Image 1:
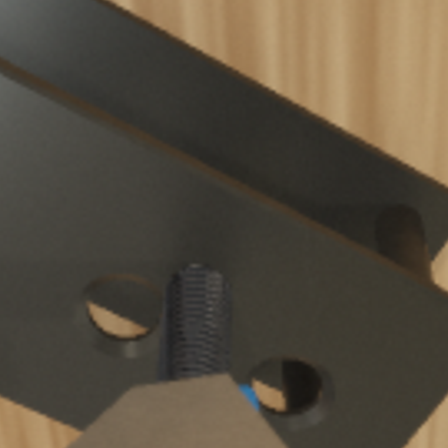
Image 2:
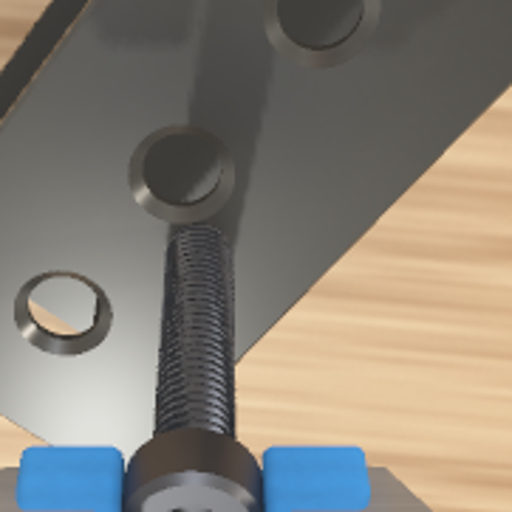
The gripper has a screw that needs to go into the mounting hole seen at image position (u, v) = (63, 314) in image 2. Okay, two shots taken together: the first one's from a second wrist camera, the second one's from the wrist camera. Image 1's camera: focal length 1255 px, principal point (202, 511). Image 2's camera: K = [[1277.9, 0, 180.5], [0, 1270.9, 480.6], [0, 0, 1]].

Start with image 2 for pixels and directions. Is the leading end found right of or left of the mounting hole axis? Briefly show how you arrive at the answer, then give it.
Leading end at (199, 252), mounting hole at (63, 314)
Gap along the axis ≈ 0.1 mm
Pushed straight in, it lands at (199, 252)
Its miss has a component of 128.7 px right
Scale that way ≈ 11.39 px/mm
Offset = 128.7 / 11.39 = 11.3 mm
So: right
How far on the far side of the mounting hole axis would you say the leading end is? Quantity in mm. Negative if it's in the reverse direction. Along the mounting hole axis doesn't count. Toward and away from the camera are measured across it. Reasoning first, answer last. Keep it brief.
Image 2: leading end at (199, 252), mounting hole at (63, 314)
Image 1: leading end at (198, 292), mounting hole at (288, 394)
Let g be the gap along the axis, d the offset away from image 2's camera, and s the offset to the right in image 2
s ≈ 11.3 mm
In image 2 it looks -7.5 mm out along the axis: 0.53 g + 0.85 d - 0.08 s = -7.5
In image 1 it looks -7.6 mm across the axis (right is positive): 1.0 d + 0.02 s = -7.6
Solving: g = 0.1 mm, d = -7.8 mm
So: -7.8
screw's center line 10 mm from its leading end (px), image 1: (194, 358)
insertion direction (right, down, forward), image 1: [0.03, -0.67, 0.75]
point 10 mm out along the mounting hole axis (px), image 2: (51, 376)
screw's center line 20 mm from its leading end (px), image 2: (196, 383)
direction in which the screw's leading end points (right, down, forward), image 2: [0.02, -0.63, 0.78]
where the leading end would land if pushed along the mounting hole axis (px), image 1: (198, 291)
